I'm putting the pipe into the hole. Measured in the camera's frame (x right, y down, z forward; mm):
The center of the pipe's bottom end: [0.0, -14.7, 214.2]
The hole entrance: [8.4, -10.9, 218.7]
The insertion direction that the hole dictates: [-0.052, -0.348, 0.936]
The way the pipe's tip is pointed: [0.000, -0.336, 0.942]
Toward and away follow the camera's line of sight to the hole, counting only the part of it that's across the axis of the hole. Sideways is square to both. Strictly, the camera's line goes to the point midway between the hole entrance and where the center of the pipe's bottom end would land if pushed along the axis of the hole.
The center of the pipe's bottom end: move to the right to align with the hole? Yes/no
Yes
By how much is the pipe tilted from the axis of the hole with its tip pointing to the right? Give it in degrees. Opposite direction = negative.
+3
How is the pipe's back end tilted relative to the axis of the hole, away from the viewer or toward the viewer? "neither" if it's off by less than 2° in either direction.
neither
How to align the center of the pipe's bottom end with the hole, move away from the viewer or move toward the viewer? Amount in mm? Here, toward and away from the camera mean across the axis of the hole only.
7.1 mm away
